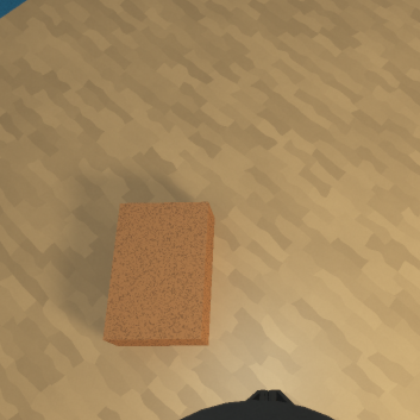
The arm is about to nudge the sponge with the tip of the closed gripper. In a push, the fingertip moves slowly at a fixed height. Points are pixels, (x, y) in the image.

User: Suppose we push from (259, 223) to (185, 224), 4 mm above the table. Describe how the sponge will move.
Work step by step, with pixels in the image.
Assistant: In the image, it goes mostly left.
The center of mass is at (163, 273). Projected to the push's height, it's at (167, 277).
The push's line passes above the center of mass.
Pushing left, above the center of mass, turns it counterclockwise.
Answer: It slides, and turns counterclockwise by about 25° (seen from above).
